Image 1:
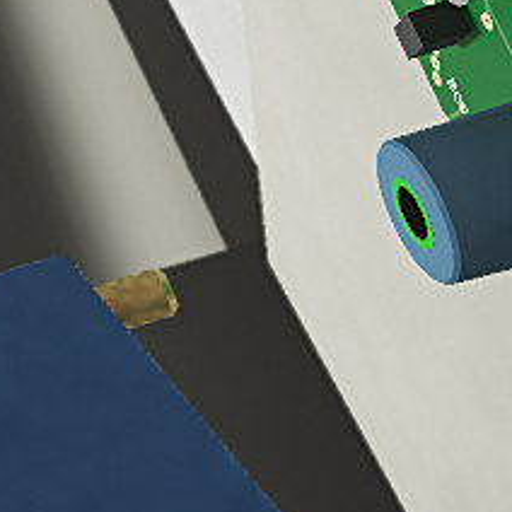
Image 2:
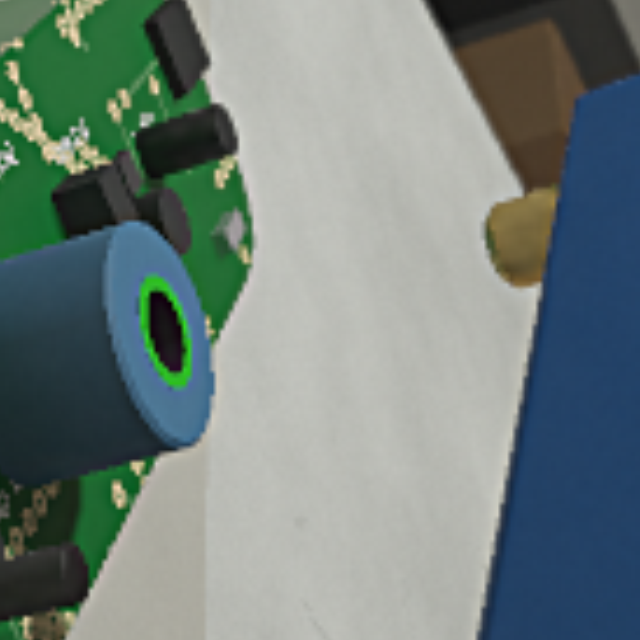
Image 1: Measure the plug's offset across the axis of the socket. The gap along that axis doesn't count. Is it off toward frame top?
No
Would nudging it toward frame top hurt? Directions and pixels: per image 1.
No
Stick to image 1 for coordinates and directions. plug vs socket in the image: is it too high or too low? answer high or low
low
